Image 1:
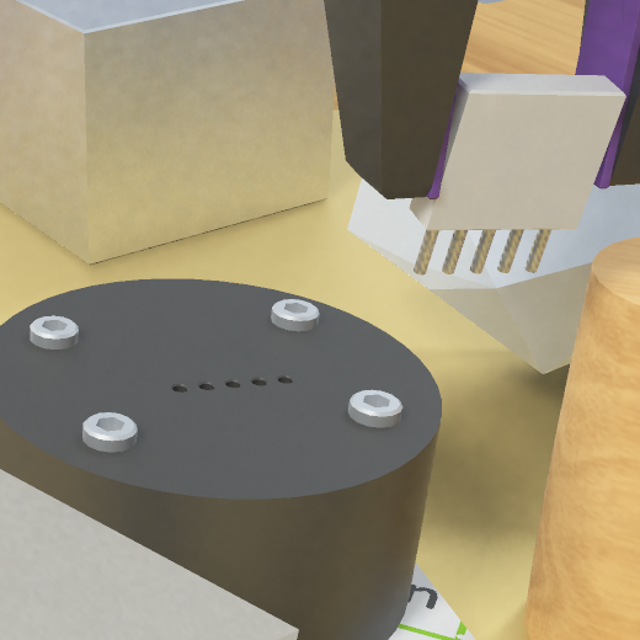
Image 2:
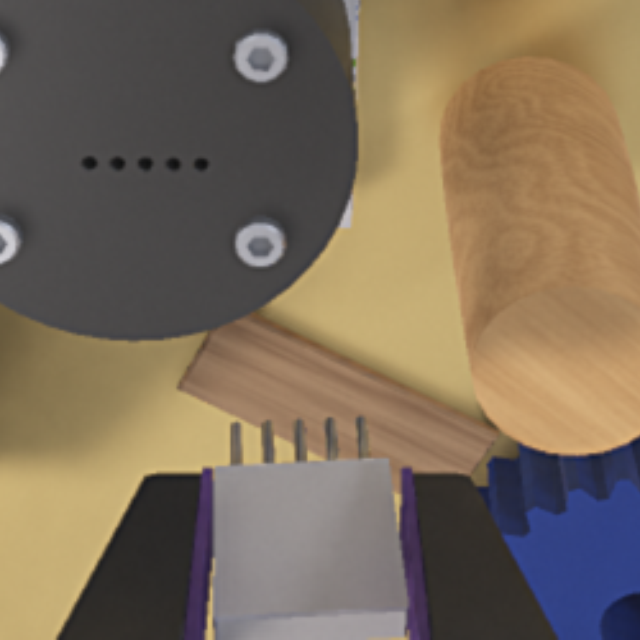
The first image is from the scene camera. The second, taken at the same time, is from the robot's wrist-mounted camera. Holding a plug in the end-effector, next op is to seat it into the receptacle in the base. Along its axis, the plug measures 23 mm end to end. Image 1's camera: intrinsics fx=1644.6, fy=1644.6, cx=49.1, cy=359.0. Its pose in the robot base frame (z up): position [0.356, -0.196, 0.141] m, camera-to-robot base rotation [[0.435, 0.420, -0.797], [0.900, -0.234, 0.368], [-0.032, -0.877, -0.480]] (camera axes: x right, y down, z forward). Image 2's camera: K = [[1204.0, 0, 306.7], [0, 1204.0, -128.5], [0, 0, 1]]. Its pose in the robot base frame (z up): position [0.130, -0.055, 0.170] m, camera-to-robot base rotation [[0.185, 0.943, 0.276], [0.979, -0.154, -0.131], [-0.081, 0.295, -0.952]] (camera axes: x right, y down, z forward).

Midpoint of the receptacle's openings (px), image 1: (233, 383)
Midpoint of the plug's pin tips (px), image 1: (475, 270)
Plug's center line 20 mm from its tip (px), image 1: (530, 109)
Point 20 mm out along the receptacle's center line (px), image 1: (249, 236)
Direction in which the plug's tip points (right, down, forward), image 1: [-0.14, 0.81, 0.57]
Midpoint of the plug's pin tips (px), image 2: (298, 423)
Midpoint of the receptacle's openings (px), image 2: (145, 164)
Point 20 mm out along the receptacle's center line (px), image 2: (122, 261)
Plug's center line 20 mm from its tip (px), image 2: (309, 597)
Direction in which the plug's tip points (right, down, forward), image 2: [-0.06, -0.43, 0.90]
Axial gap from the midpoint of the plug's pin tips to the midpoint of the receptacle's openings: 22.8 mm
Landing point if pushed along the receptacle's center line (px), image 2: (299, 294)
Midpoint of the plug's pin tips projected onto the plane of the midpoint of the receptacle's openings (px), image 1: (443, 445)
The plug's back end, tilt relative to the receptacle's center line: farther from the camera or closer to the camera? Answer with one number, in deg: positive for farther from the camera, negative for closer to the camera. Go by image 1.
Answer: -6
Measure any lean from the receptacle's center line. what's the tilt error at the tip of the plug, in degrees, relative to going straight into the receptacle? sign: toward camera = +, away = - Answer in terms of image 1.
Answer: -6°
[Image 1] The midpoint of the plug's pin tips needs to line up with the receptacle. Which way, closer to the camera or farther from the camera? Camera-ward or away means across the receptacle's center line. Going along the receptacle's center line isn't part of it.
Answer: Farther
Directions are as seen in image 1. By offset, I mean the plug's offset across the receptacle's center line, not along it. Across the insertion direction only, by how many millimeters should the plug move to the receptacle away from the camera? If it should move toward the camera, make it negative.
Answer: +7.9 mm
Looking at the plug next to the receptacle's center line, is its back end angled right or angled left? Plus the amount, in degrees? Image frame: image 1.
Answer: Right, 7°
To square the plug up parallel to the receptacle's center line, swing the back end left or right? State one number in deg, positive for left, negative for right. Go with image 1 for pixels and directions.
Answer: 7
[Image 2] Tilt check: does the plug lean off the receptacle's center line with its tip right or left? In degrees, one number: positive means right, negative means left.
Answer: -4
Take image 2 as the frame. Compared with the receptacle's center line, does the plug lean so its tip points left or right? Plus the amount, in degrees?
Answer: Left, 4°
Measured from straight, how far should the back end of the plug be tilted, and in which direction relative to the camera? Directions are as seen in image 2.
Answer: 8°, toward the camera
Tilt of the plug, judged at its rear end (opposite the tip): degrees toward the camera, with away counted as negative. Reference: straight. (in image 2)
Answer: -8°
